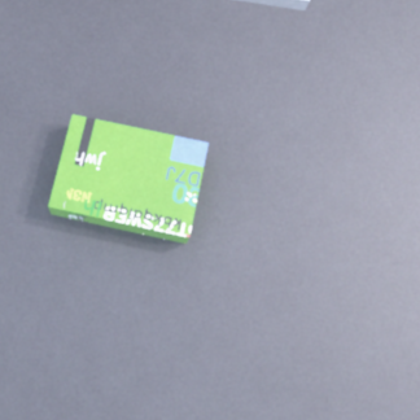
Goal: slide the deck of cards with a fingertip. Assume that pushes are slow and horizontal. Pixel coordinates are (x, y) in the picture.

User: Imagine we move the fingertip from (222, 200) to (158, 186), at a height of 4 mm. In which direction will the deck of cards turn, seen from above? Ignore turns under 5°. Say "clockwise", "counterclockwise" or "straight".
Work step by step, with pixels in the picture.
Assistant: In the picture, it goes mostly left.
The center of mass is at (129, 178).
The push's line passes through the center of mass.
Pushing left, through the center of mass, slides it with almost no turn.
Answer: straight
